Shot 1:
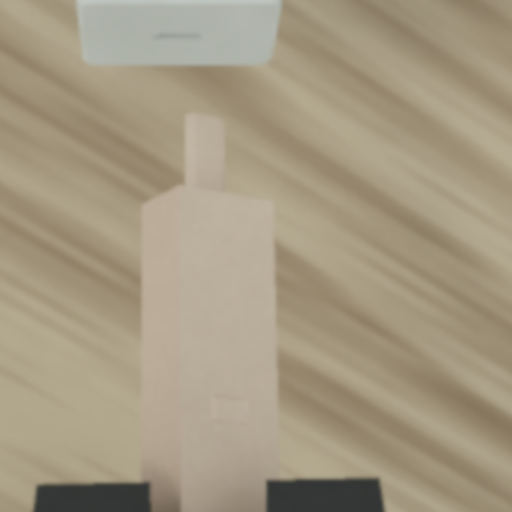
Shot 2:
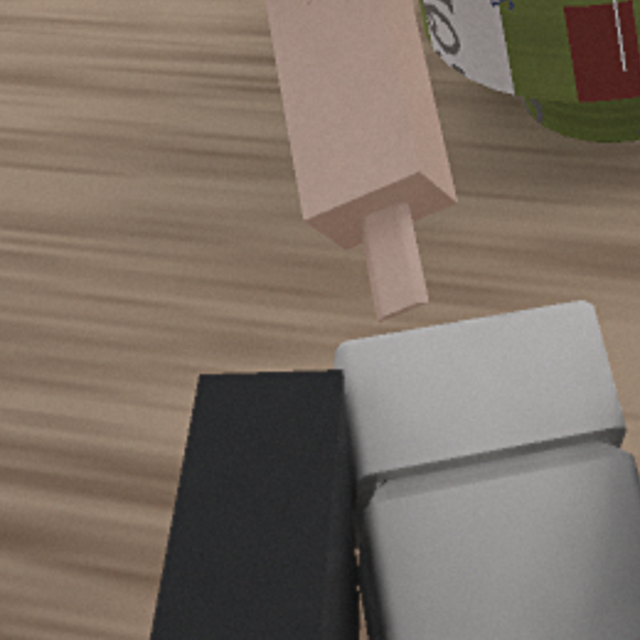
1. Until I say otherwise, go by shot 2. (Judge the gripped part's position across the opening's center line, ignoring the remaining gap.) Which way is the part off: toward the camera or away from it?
Away from the camera, 3.6 mm.

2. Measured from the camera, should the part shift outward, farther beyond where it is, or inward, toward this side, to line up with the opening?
Inward

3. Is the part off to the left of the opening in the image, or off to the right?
It's off to the left.
